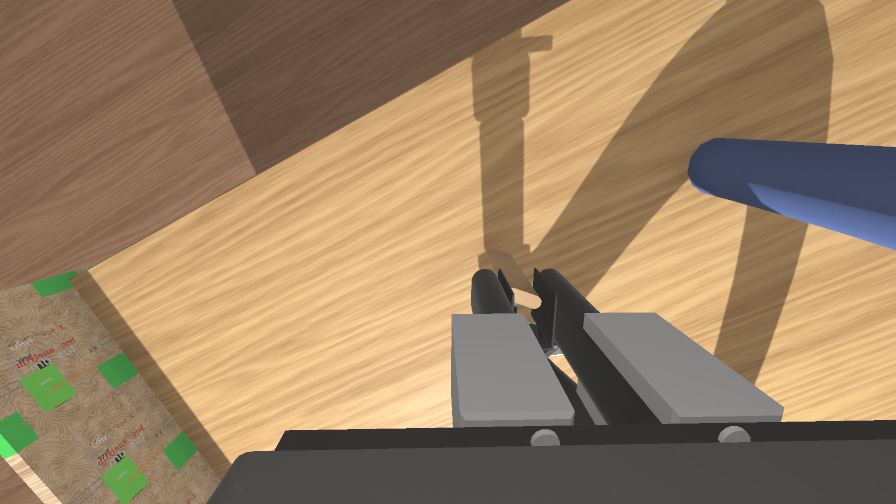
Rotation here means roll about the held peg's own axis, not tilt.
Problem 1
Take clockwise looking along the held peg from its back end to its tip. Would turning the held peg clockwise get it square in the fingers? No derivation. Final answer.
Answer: no

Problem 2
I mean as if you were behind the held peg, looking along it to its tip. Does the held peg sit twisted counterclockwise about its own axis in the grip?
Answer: no
